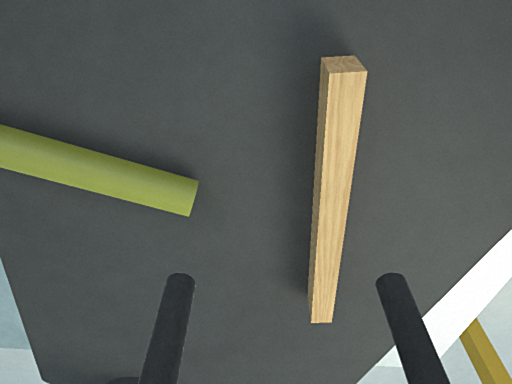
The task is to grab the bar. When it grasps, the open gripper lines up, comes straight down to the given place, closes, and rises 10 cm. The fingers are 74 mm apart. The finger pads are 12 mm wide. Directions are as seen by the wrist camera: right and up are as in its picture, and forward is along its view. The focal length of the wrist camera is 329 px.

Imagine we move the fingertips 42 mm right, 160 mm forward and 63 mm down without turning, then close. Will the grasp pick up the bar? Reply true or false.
true

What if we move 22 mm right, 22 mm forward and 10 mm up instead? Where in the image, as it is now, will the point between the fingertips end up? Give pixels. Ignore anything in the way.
(327, 248)

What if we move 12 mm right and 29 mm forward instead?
(304, 264)

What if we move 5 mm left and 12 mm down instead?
(272, 309)

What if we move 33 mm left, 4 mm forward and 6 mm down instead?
(206, 291)

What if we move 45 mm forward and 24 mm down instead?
(277, 302)

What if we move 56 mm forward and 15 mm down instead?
(276, 281)

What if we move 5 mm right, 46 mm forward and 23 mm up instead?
(287, 217)

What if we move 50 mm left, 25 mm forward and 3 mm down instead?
(178, 272)
